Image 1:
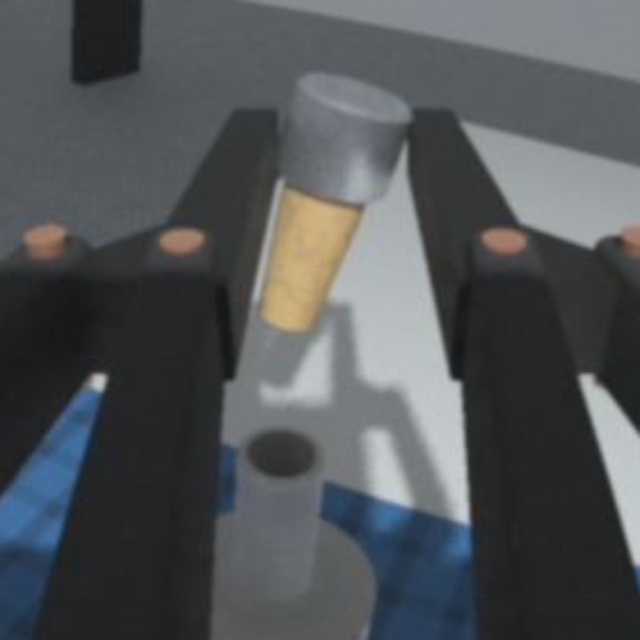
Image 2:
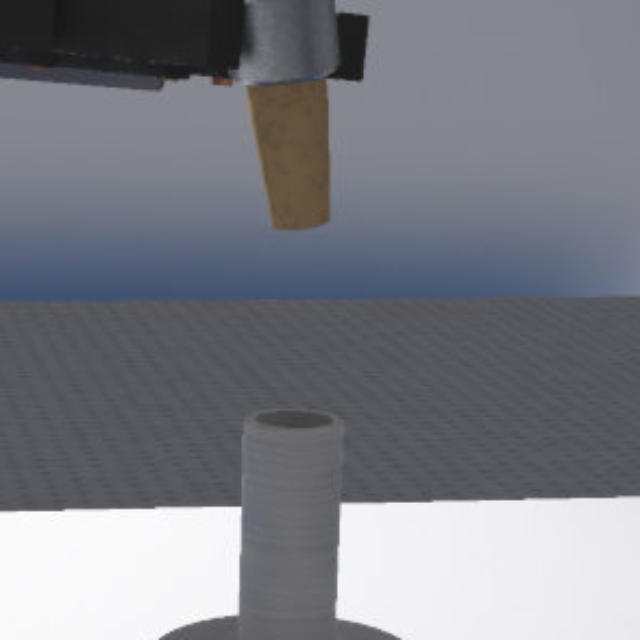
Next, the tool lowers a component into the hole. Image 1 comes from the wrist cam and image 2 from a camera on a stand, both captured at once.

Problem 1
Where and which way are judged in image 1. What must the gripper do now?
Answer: Swing the component's upper end 11° left, pivoting on its leading end. Move the component 1 mm right and 1 mm away from the camera. Then push it straight in.
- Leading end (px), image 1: (286, 313)
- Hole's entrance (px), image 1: (281, 453)
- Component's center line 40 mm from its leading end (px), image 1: (349, 117)
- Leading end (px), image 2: (300, 221)
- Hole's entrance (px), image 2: (293, 419)
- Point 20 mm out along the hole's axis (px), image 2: (297, 316)
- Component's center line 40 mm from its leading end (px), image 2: (278, 9)
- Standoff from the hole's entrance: 38 mm
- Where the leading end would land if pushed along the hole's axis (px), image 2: (294, 417)
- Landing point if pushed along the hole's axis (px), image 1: (275, 456)
